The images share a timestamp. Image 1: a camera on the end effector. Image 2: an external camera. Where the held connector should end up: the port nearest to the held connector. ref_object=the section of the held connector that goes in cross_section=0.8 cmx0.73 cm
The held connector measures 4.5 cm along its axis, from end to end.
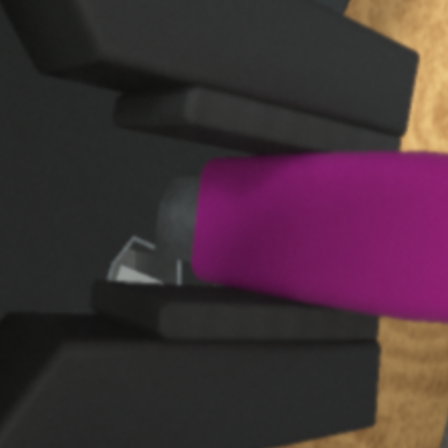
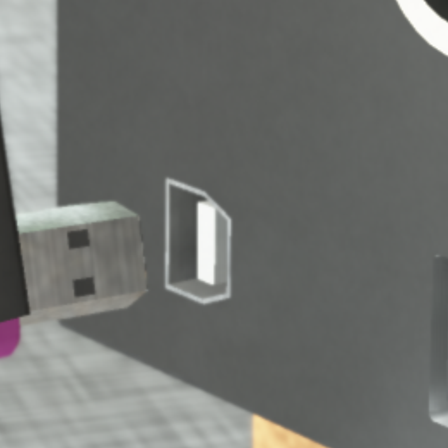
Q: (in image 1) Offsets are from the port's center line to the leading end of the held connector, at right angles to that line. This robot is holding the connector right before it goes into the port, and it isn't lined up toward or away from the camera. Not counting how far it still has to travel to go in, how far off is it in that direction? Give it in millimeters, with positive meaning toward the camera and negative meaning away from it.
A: +1.9 mm
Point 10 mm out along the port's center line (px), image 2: (94, 267)
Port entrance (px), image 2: (198, 245)

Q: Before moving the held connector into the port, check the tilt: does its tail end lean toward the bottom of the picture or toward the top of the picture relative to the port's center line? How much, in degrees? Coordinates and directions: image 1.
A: Up, 1°
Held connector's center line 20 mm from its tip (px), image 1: (298, 228)
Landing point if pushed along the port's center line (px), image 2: (250, 226)
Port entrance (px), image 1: (144, 285)
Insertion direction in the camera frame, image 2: [0.72, -0.11, 0.68]

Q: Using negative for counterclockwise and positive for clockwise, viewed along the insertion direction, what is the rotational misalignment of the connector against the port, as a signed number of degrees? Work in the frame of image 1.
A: -16°

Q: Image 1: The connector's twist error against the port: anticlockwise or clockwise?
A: The twist error is anticlockwise.
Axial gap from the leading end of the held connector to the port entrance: 12.5 mm
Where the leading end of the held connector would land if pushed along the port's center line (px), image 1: (141, 213)
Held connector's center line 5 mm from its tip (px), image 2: (61, 263)
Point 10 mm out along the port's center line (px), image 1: (184, 296)
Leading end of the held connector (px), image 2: (118, 254)

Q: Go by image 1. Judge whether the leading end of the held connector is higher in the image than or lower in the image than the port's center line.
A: Higher

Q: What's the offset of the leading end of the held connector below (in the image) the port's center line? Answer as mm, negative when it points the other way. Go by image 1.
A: -7.3

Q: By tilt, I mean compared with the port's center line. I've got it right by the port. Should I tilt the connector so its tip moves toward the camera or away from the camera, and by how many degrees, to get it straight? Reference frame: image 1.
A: Tip toward the camera, 2°

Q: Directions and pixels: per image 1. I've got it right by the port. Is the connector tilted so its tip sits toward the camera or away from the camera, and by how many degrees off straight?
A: Tip away from the camera, 2°
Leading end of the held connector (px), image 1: (192, 219)
